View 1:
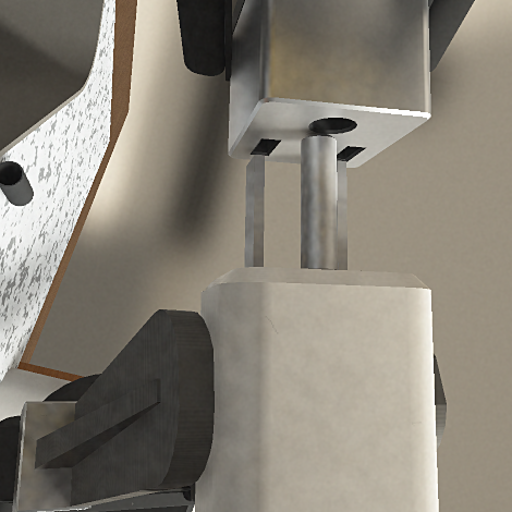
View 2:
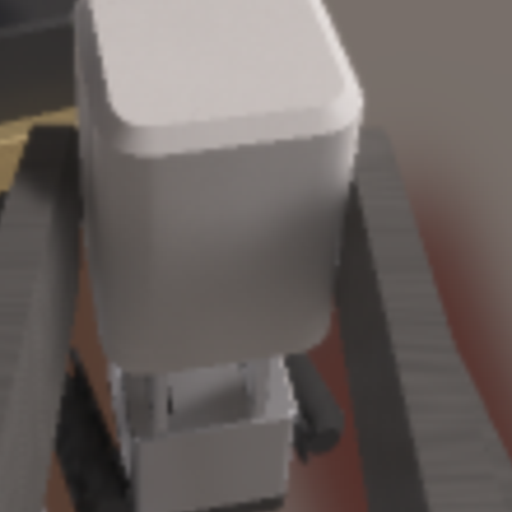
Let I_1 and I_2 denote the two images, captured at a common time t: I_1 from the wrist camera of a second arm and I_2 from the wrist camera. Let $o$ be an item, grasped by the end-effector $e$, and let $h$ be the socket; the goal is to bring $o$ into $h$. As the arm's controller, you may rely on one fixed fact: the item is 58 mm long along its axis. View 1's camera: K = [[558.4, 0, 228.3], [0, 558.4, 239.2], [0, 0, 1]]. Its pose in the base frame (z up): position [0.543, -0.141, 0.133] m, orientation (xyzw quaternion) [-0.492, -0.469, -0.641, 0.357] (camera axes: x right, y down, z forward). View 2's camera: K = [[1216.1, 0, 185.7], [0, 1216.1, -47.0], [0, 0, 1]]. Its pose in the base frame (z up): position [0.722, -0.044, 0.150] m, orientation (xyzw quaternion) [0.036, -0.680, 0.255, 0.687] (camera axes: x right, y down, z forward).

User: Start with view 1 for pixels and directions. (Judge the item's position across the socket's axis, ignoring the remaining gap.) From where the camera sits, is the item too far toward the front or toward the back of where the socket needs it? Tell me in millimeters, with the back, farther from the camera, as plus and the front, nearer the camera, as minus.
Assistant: +3.2 mm
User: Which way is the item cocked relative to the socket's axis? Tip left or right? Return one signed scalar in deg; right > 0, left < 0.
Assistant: -1
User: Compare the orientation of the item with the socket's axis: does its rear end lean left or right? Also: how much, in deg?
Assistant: right, 1°
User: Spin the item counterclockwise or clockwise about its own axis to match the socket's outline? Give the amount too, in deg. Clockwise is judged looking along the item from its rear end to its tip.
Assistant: 0°
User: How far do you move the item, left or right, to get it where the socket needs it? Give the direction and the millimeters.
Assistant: 1.8 mm right
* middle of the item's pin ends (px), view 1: (305, 151)
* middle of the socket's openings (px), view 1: (317, 140)
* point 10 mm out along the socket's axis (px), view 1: (317, 210)
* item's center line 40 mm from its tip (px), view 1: (305, 437)
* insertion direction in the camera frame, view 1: [0.03, -0.99, 0.15]
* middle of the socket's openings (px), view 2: (197, 347)
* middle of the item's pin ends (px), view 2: (197, 368)
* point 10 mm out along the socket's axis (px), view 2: (199, 301)
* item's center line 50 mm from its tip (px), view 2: (210, 92)
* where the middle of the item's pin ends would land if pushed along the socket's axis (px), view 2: (197, 371)
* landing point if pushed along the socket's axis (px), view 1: (305, 147)
